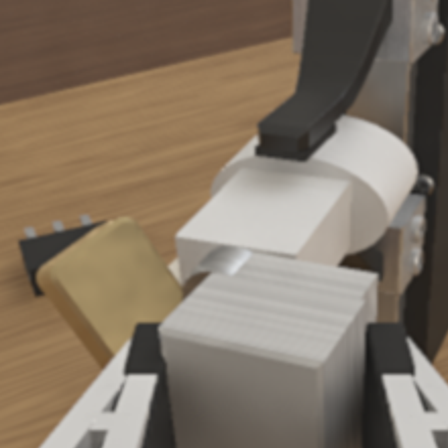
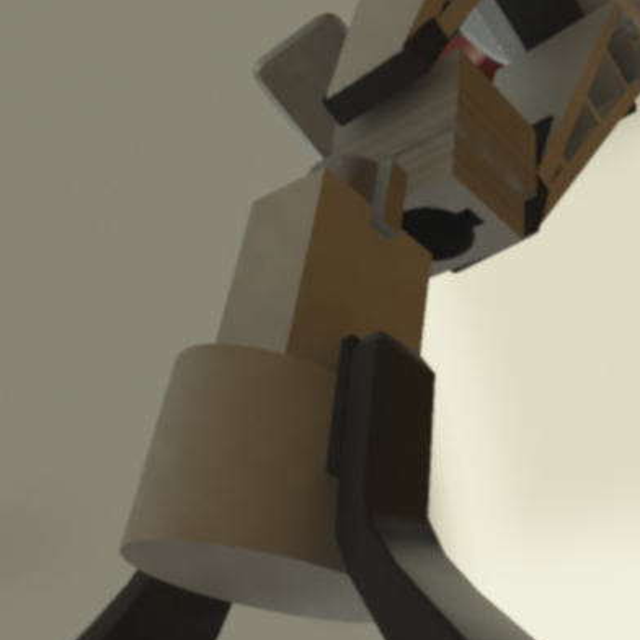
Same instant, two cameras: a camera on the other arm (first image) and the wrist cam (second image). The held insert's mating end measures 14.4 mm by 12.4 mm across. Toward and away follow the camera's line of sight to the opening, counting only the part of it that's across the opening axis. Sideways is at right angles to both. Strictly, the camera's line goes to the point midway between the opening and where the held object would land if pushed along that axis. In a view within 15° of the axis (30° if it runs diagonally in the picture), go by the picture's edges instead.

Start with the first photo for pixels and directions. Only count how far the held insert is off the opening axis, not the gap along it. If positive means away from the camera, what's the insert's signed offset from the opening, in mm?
+10.0 mm

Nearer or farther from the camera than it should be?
farther

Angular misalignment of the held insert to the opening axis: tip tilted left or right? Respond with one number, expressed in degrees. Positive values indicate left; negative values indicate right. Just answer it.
-2

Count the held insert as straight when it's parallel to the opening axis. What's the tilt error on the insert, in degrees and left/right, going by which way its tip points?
2° right

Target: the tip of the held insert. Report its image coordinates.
(216, 305)

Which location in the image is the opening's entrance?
(314, 331)

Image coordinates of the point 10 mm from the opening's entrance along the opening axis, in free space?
(339, 297)

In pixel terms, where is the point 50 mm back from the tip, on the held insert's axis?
(326, 170)

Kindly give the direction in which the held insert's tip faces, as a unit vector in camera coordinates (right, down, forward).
[-0.38, 0.57, -0.73]

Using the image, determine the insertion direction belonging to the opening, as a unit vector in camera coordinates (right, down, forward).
[-0.41, 0.54, -0.74]

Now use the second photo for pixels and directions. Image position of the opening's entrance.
(430, 235)

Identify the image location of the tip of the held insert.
(354, 184)

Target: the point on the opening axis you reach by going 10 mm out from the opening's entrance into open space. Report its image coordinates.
(427, 290)

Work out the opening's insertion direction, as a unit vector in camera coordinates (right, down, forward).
[-0.01, -0.85, 0.52]

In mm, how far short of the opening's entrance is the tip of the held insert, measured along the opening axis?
2.2 mm

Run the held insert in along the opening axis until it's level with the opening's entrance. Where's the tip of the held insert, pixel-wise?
(355, 172)

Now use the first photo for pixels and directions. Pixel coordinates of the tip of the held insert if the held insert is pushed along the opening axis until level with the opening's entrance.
(210, 312)

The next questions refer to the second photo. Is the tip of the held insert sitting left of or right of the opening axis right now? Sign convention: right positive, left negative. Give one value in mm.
-11.3

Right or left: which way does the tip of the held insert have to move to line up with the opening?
Right
